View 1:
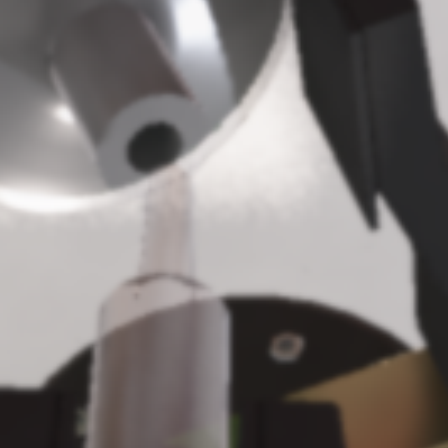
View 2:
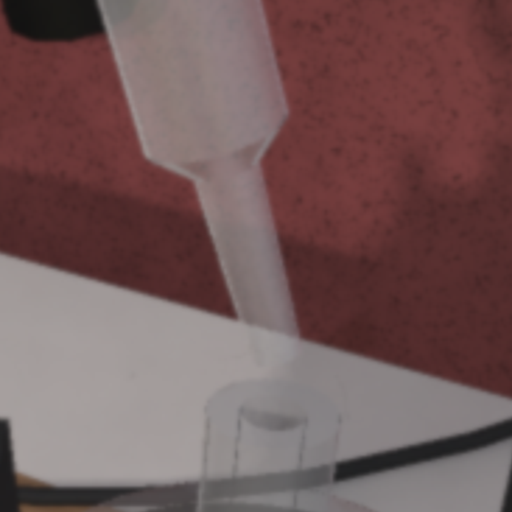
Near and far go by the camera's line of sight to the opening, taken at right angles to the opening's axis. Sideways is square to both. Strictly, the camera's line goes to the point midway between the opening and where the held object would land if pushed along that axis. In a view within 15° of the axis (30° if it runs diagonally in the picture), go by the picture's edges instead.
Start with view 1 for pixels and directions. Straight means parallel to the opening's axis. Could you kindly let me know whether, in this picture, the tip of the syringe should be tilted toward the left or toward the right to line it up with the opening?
The tip should be tilted toward the left.
